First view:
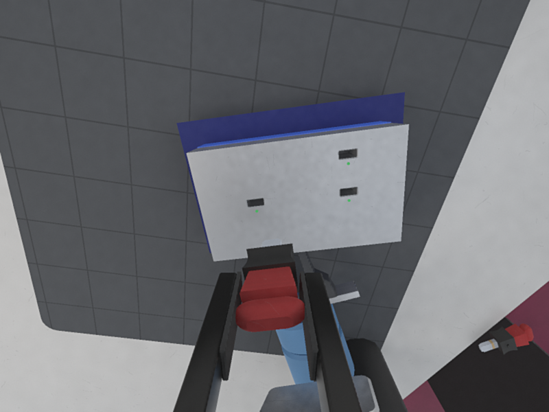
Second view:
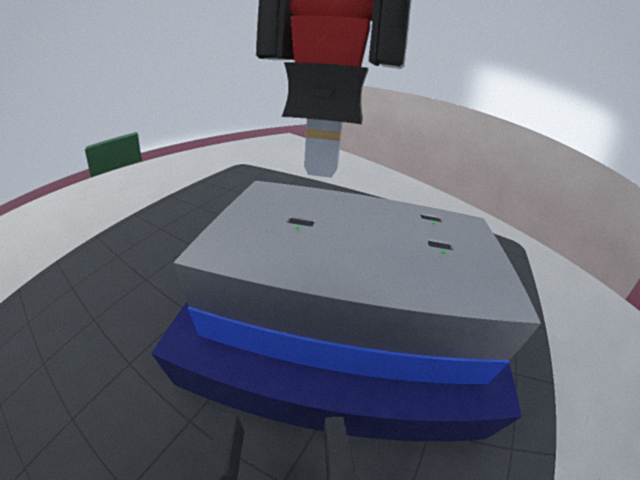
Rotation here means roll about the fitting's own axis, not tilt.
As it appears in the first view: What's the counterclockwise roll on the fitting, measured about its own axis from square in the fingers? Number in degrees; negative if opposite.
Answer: 8.0
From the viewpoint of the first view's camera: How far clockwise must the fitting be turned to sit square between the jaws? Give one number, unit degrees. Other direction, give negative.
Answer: 8.0
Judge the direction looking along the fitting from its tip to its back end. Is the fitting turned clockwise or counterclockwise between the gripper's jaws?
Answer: Clockwise
